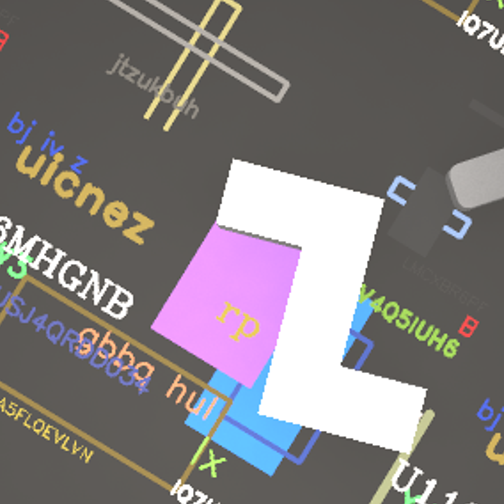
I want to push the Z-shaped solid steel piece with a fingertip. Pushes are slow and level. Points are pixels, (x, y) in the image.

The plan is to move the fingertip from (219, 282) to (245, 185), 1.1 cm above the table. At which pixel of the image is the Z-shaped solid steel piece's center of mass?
(320, 307)

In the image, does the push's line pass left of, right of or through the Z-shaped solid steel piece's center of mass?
Left of it

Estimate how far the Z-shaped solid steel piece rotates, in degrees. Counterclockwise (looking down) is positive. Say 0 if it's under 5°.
-23
